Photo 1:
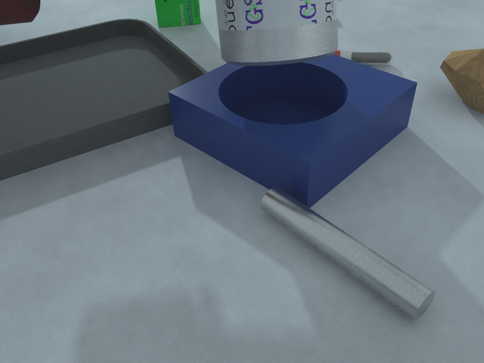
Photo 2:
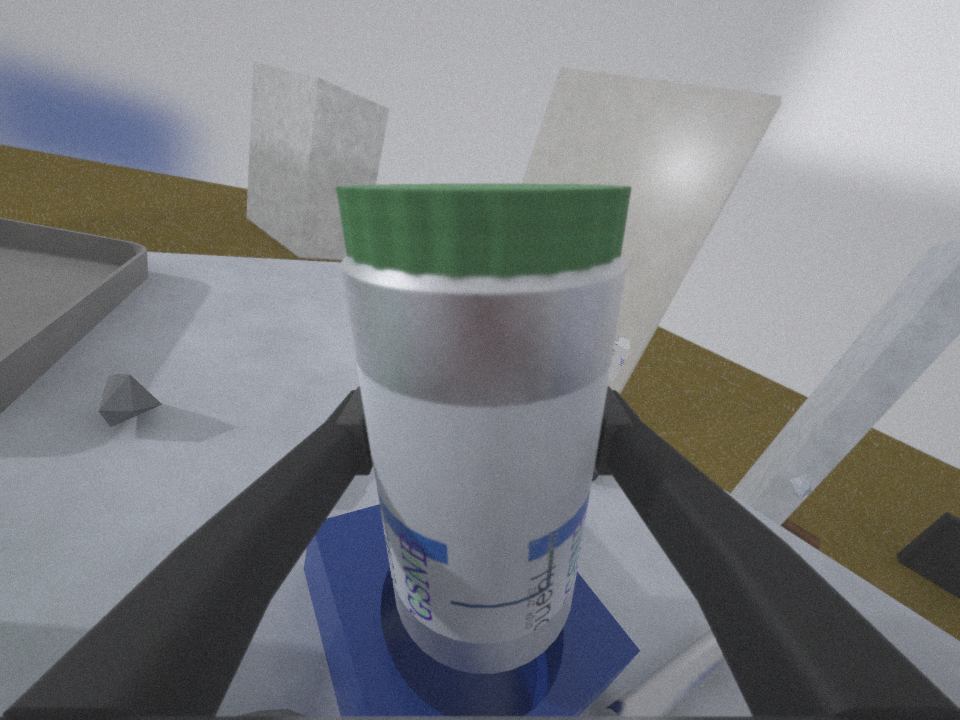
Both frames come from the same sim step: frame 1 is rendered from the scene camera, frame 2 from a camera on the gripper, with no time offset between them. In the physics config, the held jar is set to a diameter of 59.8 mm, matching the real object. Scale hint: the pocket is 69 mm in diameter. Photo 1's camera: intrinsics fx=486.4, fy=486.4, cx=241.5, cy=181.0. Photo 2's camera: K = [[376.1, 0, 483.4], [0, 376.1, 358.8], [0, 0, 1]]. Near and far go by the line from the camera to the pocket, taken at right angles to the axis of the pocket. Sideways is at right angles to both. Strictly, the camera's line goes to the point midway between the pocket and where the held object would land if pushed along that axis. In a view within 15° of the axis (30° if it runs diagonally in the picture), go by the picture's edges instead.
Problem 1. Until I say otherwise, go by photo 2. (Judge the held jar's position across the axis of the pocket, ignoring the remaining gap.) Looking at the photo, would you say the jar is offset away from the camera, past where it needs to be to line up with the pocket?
No
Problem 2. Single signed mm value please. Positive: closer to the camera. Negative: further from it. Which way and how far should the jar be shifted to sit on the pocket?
-2.4
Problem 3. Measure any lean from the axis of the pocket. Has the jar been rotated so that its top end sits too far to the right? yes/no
no
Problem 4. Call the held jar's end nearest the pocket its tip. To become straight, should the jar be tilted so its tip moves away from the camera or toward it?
It should be tilted so its tip moves toward the camera.
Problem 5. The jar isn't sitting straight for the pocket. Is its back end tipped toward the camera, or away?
Toward
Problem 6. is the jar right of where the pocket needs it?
no
